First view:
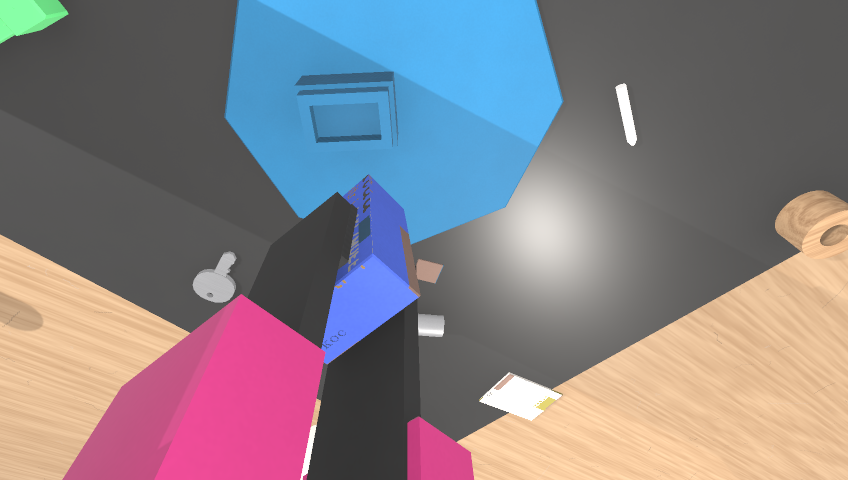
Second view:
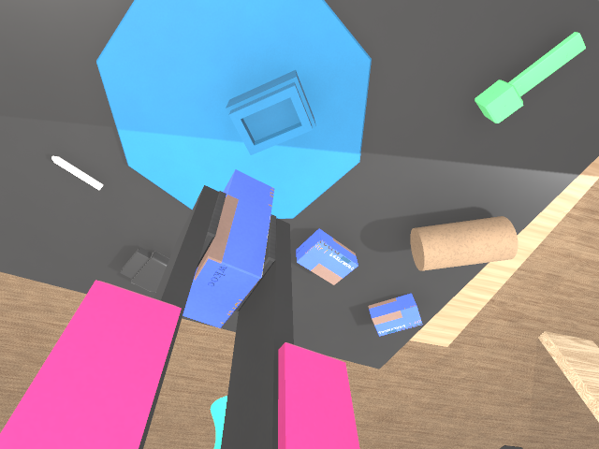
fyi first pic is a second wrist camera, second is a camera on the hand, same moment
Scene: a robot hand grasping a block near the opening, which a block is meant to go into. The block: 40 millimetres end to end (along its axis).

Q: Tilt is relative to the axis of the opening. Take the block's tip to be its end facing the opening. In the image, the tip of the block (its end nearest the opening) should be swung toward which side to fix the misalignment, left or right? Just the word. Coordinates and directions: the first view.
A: right

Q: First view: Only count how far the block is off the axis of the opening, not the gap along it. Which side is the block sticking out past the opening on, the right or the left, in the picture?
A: right

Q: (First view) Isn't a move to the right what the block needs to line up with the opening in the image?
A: No

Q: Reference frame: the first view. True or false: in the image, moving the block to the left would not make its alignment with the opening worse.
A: True

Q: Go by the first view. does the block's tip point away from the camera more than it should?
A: yes

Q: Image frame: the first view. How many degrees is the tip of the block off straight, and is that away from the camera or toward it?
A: 5°, away from the camera

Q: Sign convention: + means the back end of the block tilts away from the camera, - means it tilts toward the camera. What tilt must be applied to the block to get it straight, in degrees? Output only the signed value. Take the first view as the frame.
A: +5

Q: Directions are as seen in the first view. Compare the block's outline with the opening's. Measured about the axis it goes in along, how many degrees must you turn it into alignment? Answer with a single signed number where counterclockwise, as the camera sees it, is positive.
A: -37 degrees

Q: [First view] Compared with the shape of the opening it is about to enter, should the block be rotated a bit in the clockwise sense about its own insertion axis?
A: Yes

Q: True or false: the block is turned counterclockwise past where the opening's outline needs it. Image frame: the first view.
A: True
